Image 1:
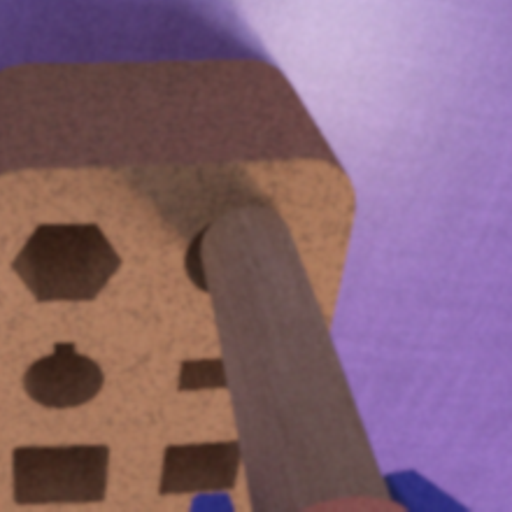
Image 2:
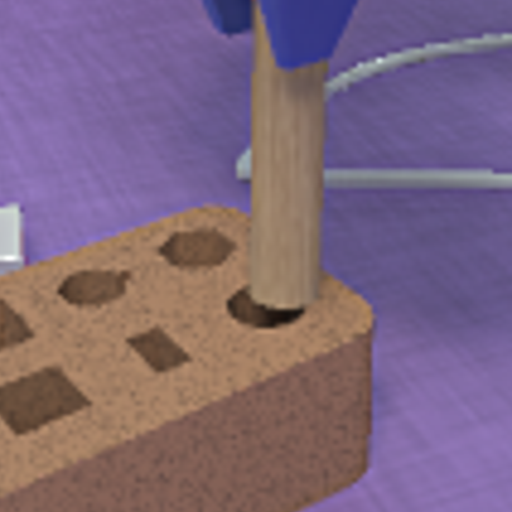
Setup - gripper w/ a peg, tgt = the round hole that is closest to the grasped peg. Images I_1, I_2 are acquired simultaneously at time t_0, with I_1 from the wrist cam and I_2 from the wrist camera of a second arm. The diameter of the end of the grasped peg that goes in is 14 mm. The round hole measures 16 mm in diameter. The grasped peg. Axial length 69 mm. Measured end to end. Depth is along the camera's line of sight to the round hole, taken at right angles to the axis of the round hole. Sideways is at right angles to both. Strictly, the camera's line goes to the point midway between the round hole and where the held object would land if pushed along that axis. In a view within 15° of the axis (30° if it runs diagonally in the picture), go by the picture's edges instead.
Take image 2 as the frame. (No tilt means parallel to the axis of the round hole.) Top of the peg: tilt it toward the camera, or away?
Toward

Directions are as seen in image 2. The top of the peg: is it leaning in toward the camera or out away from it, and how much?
Out away from the camera, 6.8 degrees

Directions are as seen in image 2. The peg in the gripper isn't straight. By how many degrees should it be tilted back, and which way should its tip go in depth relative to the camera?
6.8°, tip away from the camera

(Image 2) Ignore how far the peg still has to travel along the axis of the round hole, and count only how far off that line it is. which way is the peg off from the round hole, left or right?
right

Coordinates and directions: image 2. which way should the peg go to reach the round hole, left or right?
left

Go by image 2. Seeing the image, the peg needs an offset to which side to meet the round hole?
The left

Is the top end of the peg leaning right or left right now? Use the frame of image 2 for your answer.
Right

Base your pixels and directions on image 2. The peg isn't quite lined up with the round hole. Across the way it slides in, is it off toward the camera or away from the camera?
away

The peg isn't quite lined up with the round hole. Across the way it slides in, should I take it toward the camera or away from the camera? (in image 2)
toward
